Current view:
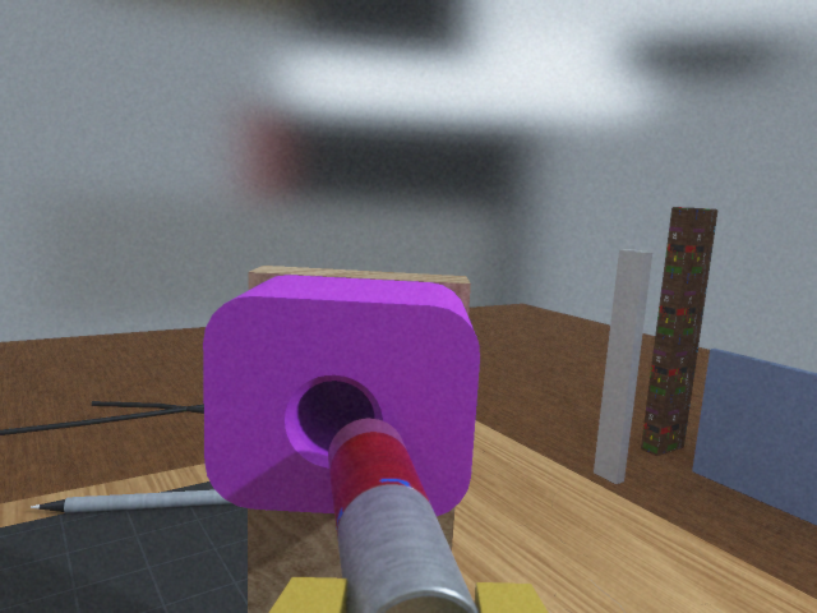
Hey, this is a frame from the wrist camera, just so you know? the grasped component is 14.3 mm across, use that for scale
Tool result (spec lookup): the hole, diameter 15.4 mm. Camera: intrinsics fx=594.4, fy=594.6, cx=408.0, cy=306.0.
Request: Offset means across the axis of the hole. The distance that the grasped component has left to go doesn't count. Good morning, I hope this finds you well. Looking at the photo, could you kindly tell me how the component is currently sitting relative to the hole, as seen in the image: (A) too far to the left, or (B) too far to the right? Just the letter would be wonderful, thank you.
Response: B
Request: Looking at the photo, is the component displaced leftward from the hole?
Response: No
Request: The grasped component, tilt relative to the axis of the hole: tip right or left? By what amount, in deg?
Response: left, 11°
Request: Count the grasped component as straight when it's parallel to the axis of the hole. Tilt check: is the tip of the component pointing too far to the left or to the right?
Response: left
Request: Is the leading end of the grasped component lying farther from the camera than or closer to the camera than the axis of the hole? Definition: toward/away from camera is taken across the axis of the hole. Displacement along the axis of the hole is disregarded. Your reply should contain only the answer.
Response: farther
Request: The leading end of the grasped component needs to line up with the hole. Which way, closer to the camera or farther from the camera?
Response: closer
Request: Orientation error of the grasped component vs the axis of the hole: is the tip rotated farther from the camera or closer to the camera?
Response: farther
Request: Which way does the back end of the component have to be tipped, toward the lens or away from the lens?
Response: Away from the lens
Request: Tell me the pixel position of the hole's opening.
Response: (333, 422)
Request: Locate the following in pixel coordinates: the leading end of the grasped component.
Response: (366, 454)
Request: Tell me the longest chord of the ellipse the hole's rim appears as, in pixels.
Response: 81 px
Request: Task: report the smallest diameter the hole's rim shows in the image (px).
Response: 76 px
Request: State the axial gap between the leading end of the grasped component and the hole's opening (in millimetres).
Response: 3 mm
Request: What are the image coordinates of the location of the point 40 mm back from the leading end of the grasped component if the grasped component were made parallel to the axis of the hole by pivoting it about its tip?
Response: (337, 595)
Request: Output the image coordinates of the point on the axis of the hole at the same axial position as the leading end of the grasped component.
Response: (331, 427)
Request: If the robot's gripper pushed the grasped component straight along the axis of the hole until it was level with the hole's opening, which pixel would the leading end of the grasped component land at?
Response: (367, 448)
